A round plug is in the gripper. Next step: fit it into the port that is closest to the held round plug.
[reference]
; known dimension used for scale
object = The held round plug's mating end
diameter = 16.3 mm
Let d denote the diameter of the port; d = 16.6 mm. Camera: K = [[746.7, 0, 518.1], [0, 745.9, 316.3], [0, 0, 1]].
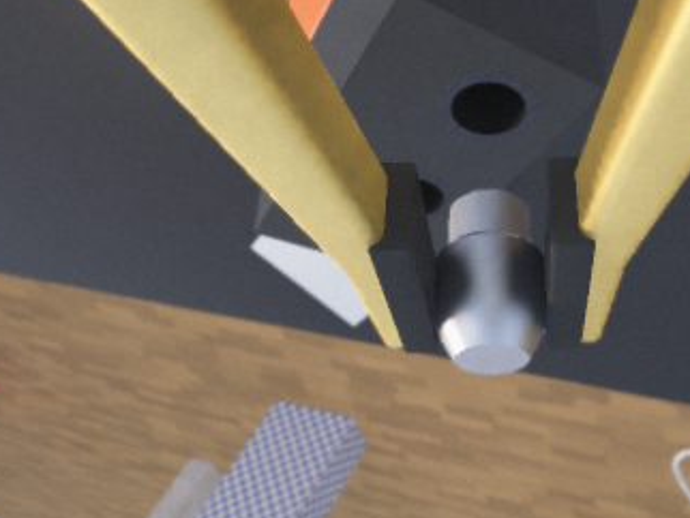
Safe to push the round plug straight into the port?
Yes. It's lined up and straight, so guide it straight in.
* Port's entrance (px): (488, 109)
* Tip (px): (489, 204)
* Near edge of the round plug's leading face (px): (489, 187)
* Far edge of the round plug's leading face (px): (489, 220)
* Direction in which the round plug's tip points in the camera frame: [-0.03, -0.89, 0.45]
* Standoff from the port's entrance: 25.5 mm
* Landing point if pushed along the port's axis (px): (488, 109)
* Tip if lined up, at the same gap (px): (489, 204)
